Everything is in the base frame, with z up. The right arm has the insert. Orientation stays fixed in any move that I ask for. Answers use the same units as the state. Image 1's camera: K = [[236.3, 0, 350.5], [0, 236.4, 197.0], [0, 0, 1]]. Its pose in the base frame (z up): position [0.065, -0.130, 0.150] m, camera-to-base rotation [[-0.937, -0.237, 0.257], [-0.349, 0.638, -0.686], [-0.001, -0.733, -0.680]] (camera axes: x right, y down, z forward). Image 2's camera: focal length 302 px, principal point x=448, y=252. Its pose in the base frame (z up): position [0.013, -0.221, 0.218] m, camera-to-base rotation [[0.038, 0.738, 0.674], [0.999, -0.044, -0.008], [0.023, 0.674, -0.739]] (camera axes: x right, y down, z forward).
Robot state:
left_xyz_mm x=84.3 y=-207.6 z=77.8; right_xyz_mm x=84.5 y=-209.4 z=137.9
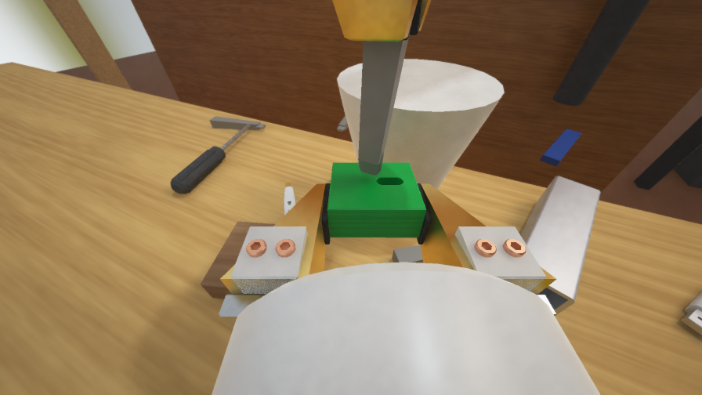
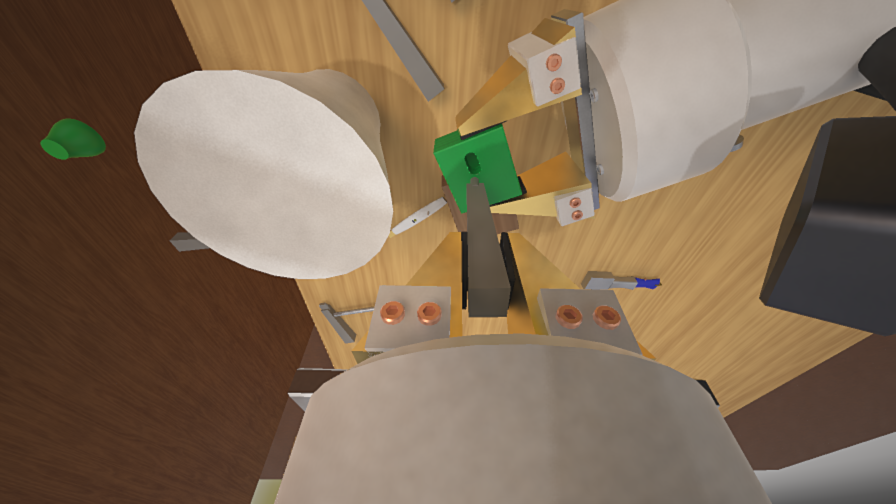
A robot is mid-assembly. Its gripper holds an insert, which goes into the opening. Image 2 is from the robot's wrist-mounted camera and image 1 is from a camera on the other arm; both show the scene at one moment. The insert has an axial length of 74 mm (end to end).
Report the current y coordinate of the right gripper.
-209.4
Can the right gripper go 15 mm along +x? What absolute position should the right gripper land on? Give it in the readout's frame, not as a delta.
x=99.5 y=-209.4 z=137.9
